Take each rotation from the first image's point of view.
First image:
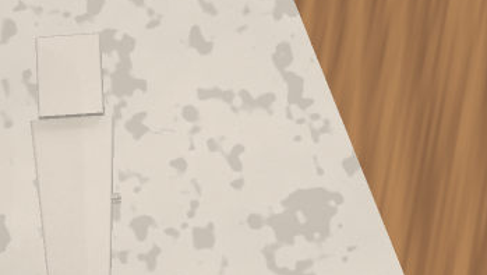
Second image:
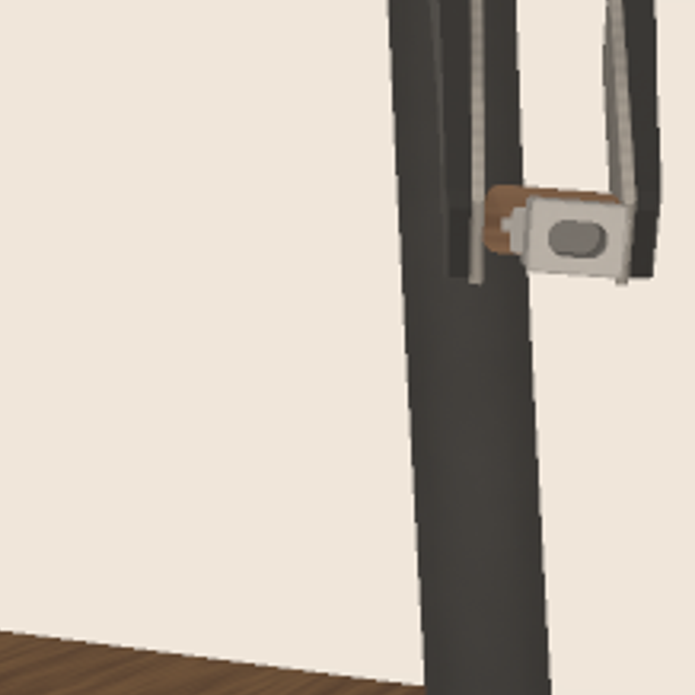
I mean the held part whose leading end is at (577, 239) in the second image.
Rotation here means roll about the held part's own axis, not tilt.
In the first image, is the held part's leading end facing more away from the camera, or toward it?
Away
